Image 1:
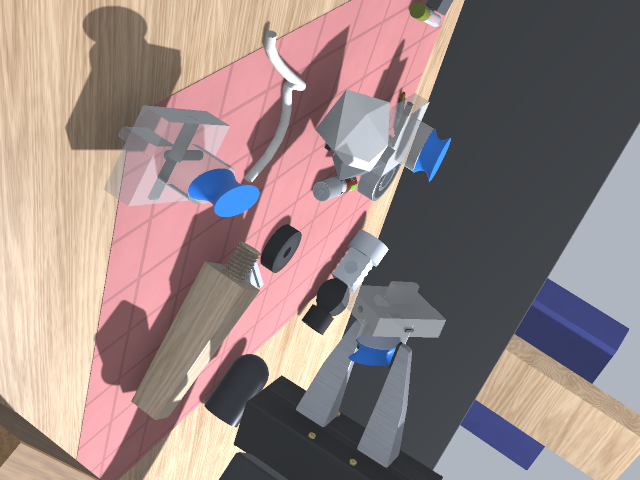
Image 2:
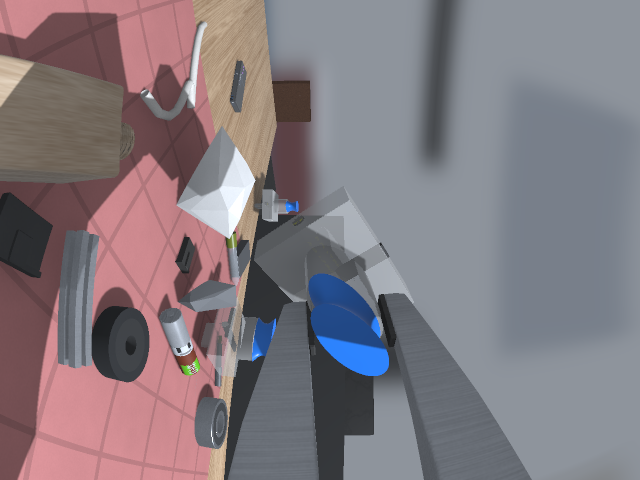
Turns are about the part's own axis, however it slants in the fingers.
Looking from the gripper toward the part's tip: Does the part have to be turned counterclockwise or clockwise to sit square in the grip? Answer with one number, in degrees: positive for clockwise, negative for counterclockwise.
30.6
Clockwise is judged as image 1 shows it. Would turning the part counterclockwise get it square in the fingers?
yes
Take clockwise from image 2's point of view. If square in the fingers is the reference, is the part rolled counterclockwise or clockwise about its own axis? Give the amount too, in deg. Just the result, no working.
30.6 degrees counterclockwise
